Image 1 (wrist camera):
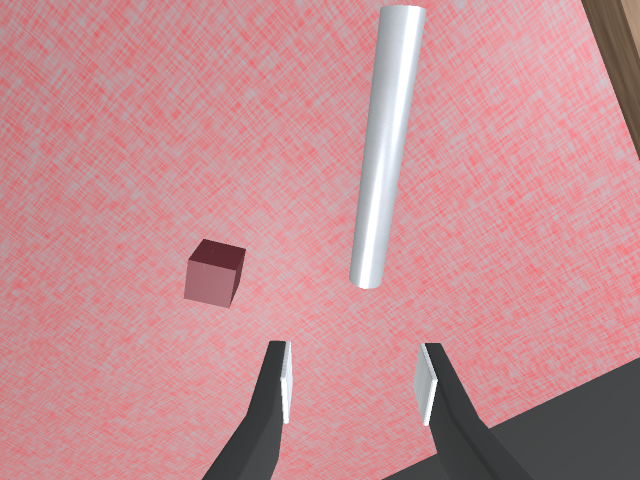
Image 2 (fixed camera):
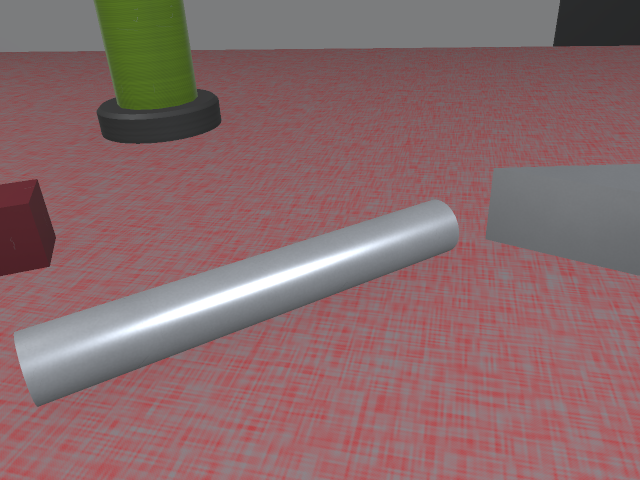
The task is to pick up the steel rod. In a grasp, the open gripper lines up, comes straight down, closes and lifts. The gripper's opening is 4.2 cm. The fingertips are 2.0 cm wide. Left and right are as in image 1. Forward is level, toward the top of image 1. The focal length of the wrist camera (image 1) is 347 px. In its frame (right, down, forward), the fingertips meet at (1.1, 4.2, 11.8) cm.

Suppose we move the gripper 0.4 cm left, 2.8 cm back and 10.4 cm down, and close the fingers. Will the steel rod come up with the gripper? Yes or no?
No

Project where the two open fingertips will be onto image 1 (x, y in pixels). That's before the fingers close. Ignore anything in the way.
(302, 275) and (367, 275)

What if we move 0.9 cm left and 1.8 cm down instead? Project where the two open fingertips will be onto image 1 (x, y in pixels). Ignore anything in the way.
(273, 327) and (382, 328)

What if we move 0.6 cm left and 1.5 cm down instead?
(279, 332) and (390, 334)

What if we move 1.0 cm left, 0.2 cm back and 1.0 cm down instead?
(267, 345) and (381, 346)

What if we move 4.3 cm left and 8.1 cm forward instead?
(103, 108) and (277, 109)
